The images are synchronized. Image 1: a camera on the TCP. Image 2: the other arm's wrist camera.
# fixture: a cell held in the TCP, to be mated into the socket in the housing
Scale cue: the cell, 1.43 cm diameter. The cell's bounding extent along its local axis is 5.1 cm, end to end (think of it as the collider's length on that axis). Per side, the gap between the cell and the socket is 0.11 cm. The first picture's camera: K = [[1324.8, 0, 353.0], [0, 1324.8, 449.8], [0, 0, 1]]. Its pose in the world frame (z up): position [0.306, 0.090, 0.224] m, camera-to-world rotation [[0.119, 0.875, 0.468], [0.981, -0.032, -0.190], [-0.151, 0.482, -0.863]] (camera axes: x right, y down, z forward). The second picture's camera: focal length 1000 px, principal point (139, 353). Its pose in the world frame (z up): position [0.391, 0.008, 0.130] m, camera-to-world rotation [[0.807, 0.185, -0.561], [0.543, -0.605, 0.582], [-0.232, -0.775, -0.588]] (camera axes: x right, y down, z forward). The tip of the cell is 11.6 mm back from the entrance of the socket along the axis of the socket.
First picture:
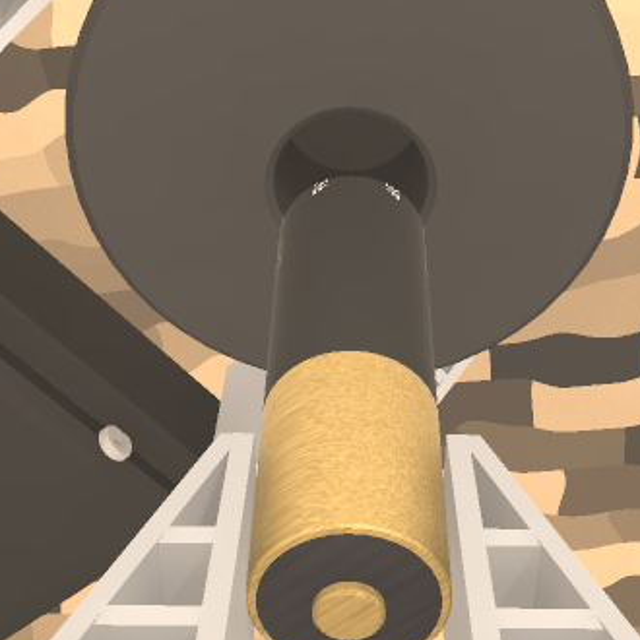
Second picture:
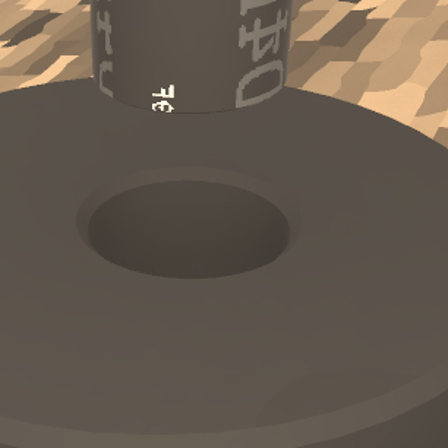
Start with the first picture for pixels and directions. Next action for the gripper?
It's lined up and straight, so push it straight in.
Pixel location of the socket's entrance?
(350, 188)
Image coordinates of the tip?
(352, 240)
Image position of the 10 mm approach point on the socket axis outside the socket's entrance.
(350, 235)
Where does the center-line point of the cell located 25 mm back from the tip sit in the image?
(350, 390)
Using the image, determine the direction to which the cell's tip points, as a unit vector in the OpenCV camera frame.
[0.00, -0.63, 0.78]
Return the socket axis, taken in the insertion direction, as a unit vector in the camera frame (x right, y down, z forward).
[0.00, -0.63, 0.78]
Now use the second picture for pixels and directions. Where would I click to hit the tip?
(189, 78)
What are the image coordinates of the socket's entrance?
(188, 217)
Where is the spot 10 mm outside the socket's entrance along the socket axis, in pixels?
(191, 100)
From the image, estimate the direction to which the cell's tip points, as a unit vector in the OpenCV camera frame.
[0.01, 0.80, 0.60]
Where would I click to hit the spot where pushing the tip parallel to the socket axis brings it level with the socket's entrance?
(186, 215)
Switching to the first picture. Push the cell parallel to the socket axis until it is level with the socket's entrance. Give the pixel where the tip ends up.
(352, 184)
